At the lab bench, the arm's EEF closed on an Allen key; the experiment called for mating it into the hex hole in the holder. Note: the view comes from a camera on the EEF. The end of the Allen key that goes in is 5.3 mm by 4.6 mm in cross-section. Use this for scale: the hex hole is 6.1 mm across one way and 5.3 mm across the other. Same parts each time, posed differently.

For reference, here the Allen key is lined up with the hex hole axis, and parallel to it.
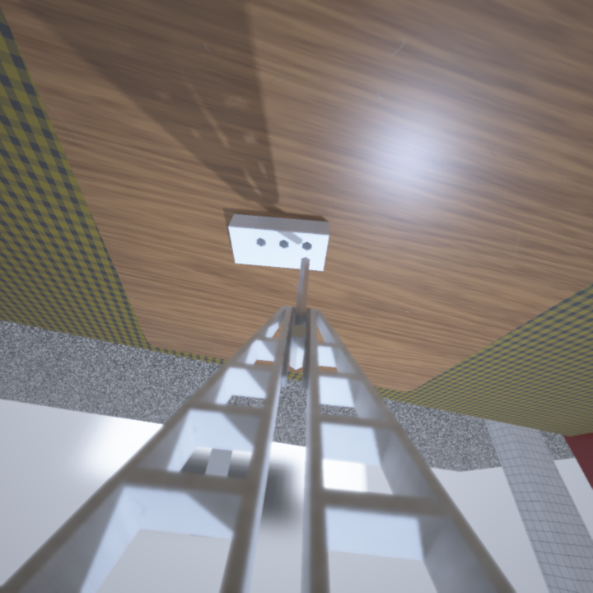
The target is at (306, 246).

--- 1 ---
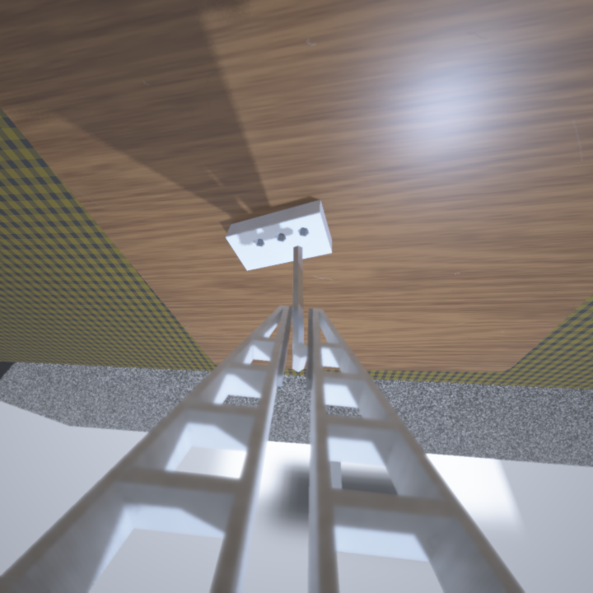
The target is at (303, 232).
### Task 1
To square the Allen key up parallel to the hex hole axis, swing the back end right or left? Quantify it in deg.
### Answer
Left, 6°
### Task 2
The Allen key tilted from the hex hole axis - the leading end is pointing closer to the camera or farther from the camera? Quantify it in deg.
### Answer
Closer, 13°
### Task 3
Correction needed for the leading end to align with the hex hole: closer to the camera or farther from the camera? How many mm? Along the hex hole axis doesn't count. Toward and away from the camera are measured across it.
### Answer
Closer, 1.6 mm
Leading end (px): (297, 248)
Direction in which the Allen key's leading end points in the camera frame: [0.00, -0.89, 0.46]

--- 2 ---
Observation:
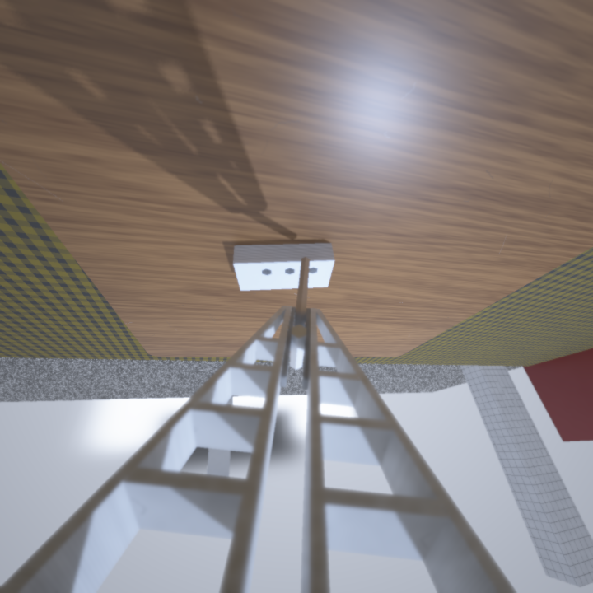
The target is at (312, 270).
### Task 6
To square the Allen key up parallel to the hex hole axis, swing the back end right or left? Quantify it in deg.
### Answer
Right, 8°
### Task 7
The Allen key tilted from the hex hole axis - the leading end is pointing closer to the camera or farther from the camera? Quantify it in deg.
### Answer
Farther, 11°
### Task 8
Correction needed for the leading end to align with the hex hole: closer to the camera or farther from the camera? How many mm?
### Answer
Farther, 11.1 mm
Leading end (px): (305, 260)
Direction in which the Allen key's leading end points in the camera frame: [0.08, -0.75, 0.65]

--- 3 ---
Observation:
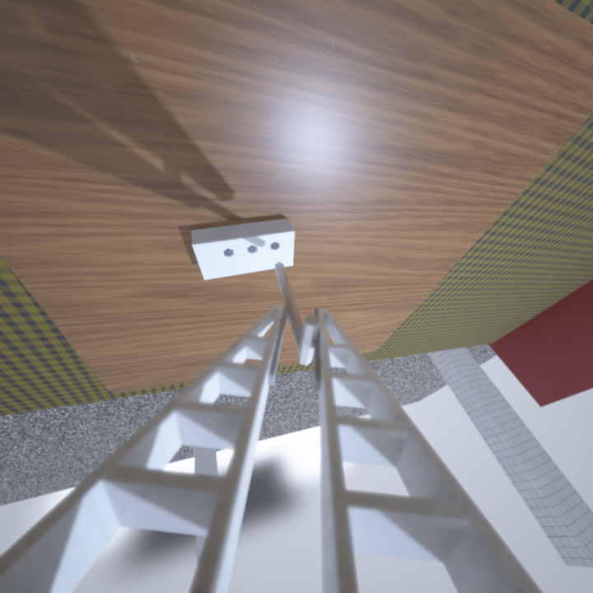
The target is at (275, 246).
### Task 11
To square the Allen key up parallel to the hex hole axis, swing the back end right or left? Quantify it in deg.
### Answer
Right, 1°
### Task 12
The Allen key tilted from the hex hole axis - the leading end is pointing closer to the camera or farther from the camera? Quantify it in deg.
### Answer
Farther, 8°
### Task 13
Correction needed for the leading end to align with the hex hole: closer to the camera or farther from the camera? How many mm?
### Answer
Closer, 0.5 mm
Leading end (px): (278, 265)
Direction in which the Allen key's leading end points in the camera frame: [-0.22, -0.68, 0.70]

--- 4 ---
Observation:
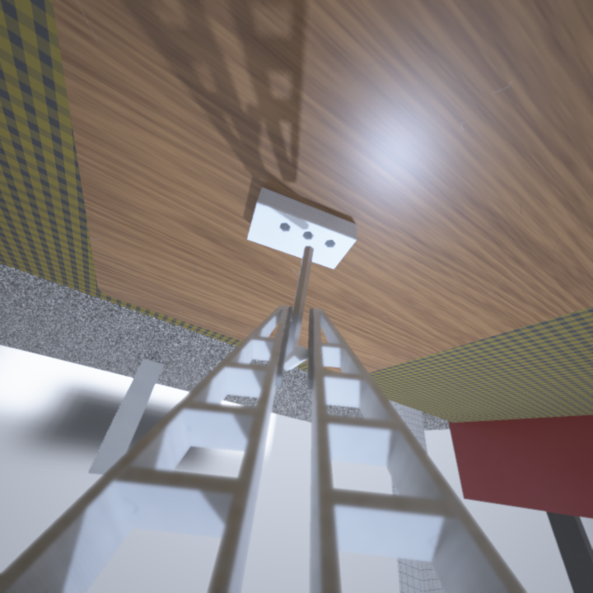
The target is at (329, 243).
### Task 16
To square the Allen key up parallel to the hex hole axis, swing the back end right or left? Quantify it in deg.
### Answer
Right, 3°
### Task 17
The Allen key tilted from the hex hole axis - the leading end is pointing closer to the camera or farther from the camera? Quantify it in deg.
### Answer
Closer, 8°
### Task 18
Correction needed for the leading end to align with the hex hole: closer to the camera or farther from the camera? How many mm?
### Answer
Farther, 6.5 mm
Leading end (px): (309, 248)
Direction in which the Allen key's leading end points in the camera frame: [0.16, -0.88, 0.44]

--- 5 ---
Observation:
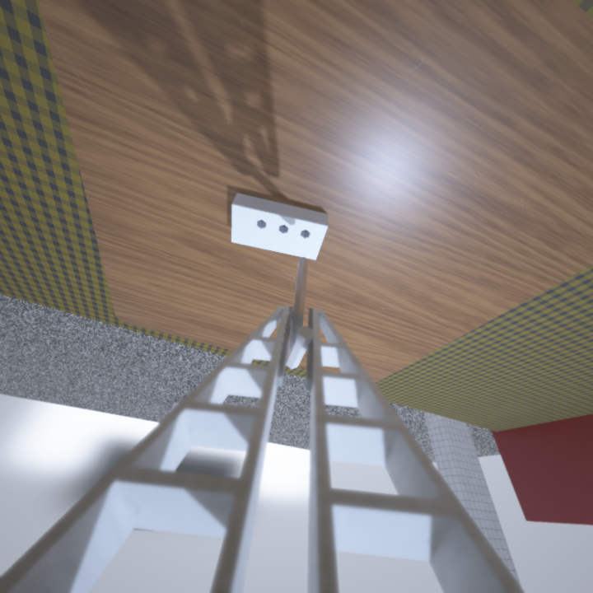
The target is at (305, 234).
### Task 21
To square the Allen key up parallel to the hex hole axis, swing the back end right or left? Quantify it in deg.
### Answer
Right, 1°
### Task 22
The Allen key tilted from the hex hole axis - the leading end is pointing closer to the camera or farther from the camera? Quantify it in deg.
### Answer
0°
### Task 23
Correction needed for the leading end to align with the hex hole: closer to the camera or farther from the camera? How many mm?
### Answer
Closer, 0.1 mm
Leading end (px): (303, 260)
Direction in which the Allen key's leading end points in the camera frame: [0.08, -0.75, 0.65]

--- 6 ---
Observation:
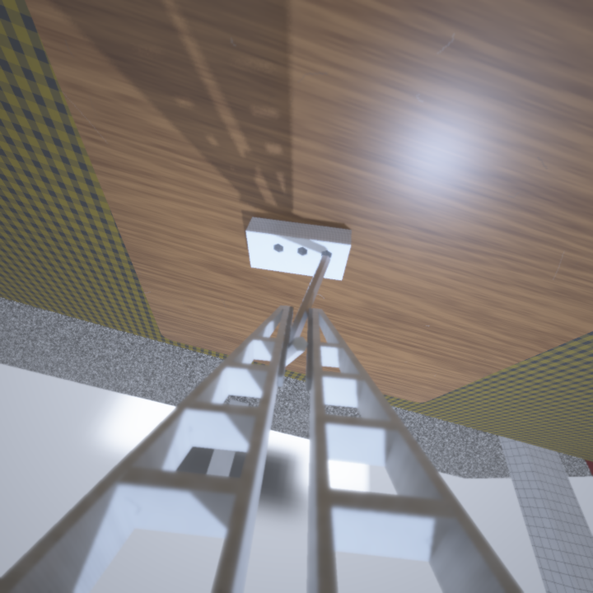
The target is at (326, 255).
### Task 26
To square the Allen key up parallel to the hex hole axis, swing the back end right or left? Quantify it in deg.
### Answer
Right, 11°
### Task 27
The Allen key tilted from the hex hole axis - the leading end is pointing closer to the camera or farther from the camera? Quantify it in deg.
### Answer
Closer, 4°
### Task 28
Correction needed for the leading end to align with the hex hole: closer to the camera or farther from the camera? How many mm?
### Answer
Farther, 1.7 mm
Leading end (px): (326, 258)
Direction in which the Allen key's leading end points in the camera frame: [0.35, -0.76, 0.54]

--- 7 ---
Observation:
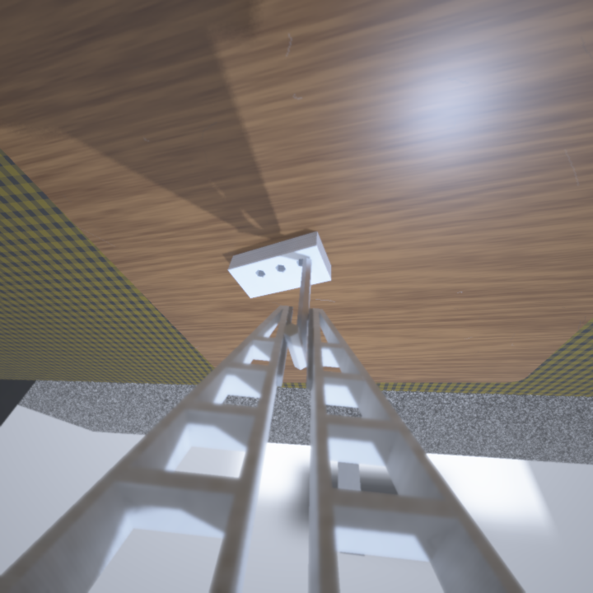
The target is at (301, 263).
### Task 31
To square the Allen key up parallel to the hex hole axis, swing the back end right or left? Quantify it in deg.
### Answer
0°
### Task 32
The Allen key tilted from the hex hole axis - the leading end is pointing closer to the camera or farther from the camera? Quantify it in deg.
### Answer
Farther, 1°
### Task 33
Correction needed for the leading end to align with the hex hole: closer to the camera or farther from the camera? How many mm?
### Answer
Farther, 3.3 mm
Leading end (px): (307, 261)
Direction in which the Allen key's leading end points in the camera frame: [0.08, -0.74, 0.66]
